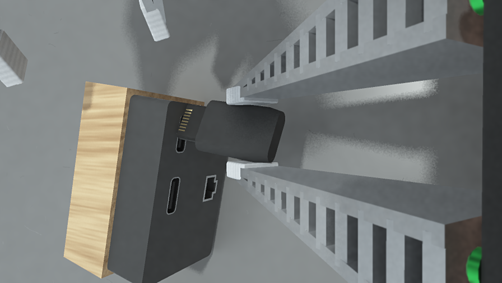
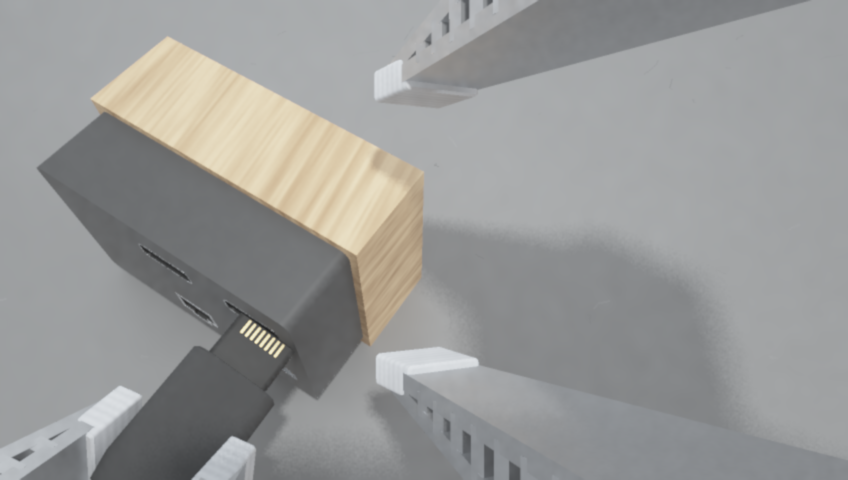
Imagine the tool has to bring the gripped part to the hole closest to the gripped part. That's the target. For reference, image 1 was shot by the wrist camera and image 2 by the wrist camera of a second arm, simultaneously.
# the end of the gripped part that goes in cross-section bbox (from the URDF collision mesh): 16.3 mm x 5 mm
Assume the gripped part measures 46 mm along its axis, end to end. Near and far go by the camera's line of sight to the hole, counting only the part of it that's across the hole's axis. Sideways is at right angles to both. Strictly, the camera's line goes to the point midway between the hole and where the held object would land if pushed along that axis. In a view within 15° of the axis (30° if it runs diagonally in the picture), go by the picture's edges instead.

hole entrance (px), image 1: (182, 133)
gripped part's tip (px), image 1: (184, 121)
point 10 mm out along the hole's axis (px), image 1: (200, 137)
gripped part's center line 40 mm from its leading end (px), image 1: (263, 134)
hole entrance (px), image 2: (251, 320)
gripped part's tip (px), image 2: (267, 333)
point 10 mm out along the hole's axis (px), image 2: (224, 352)
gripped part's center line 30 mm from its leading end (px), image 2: (182, 440)
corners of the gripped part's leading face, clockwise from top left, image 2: (240, 311), (296, 351), (293, 355), (240, 316)
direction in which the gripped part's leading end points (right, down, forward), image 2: [0.52, -0.73, 0.45]
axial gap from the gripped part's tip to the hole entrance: 0.7 mm
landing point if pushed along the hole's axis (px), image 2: (269, 331)
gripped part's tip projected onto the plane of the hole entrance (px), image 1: (183, 121)
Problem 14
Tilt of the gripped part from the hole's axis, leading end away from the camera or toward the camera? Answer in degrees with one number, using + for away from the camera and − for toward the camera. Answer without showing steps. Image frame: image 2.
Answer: 1
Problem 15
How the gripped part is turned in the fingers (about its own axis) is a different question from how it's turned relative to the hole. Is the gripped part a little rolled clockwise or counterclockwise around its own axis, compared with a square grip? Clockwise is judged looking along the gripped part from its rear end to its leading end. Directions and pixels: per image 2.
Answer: clockwise
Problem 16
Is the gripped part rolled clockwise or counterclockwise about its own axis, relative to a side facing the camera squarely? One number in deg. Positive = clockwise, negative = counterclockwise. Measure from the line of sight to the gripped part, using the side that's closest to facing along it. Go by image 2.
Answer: -4
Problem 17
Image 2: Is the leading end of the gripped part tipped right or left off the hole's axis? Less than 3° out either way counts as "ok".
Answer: ok
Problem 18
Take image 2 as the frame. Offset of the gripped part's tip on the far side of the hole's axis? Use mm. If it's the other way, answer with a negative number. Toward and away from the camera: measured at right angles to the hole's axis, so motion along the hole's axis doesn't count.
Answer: -3.0
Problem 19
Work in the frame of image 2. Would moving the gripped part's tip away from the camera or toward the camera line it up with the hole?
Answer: away
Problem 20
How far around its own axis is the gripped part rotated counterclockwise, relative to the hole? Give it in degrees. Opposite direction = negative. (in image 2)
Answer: -19
